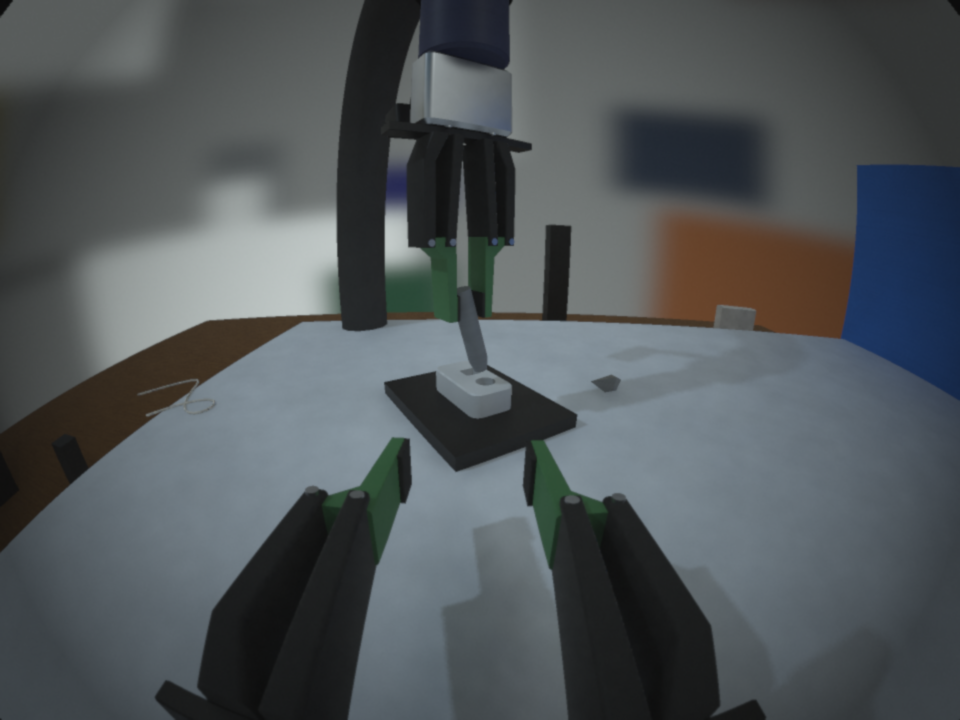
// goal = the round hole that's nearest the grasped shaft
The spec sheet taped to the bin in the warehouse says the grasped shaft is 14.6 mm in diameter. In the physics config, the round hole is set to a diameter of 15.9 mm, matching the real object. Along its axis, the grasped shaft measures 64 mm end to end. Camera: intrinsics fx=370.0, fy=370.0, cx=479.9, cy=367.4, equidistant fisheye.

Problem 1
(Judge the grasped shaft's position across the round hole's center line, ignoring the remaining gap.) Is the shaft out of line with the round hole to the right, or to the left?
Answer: left

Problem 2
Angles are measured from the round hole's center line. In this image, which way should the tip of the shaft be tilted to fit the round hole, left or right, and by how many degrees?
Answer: Left, 13 degrees

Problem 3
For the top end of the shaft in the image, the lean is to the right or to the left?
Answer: left

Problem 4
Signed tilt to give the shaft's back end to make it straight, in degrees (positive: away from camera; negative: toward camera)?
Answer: +8°

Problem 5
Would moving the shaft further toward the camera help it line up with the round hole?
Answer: No

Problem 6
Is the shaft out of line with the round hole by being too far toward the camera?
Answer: Yes

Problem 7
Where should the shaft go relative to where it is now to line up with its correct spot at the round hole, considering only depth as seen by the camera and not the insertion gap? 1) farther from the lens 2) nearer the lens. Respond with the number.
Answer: 1
